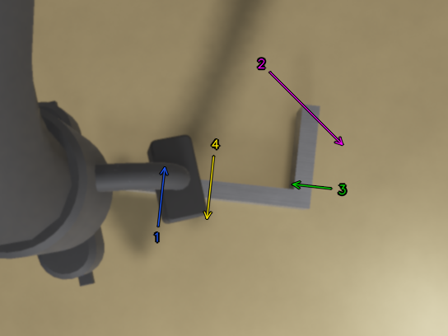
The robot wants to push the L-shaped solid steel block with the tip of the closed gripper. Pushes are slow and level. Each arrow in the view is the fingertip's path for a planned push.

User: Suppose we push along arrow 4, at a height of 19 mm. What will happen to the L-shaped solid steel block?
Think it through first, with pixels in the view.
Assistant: The push goes from [213, 156] to [207, 218].
In the view, it goes mostly down.
The center of mass is at [238, 178].
The push's line passes left of the center of mass.
Pushing down, left of the center of mass, turns it counterclockwise.
Answer: It slides, and turns counterclockwise by about 20° (seen from above).
